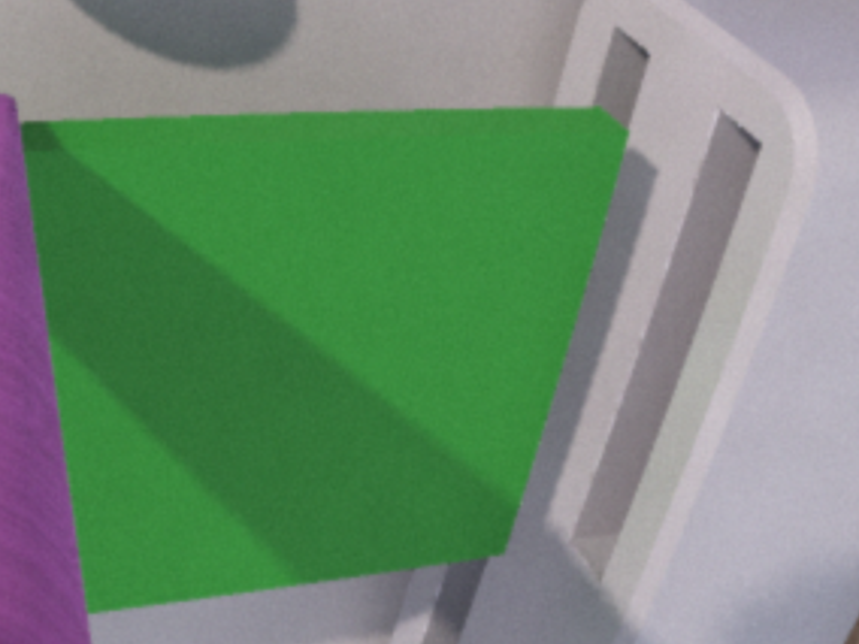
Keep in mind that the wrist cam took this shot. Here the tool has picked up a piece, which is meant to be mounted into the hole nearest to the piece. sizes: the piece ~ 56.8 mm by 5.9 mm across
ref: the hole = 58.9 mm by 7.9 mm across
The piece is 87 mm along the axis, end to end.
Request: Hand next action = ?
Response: Shift the piece 2.4 mm down in the image and 5.8 mm toward the camera. Then slide it straight in.
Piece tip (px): [553, 344]
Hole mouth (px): [658, 359]
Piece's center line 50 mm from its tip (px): [135, 382]
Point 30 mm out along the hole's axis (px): [430, 373]
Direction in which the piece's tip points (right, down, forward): [0.94, -0.08, 0.32]
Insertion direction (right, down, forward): [0.94, -0.04, 0.33]
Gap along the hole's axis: 10.5 mm
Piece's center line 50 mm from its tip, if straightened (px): [136, 366]
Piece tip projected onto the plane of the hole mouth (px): [627, 340]
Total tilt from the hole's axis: 2°
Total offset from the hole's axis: 6.3 mm
